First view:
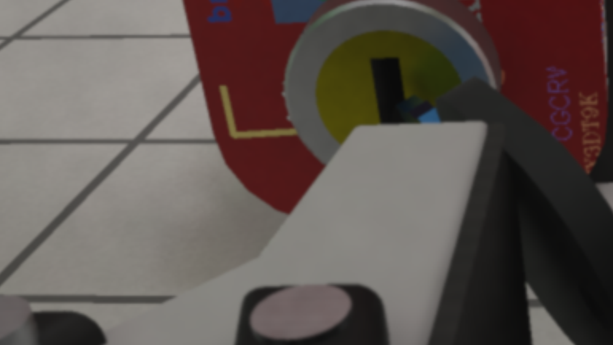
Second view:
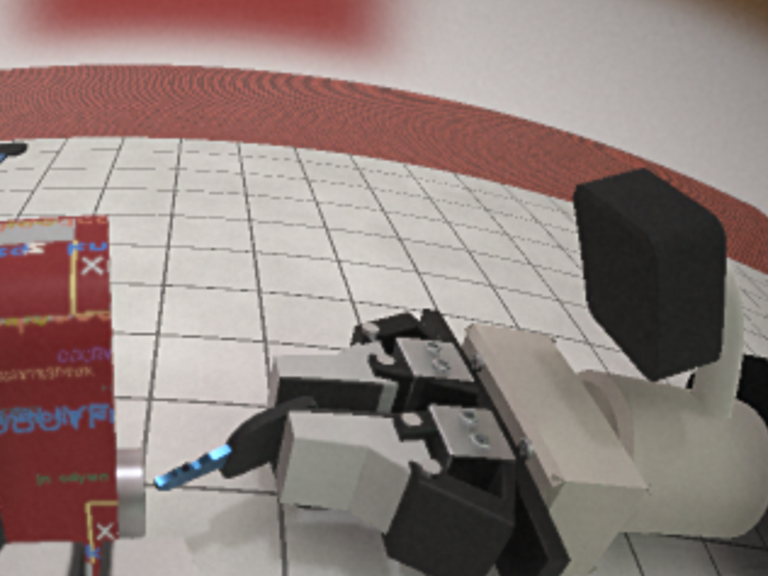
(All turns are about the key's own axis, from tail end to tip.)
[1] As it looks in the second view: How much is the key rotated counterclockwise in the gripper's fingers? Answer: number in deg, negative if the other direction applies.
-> -19
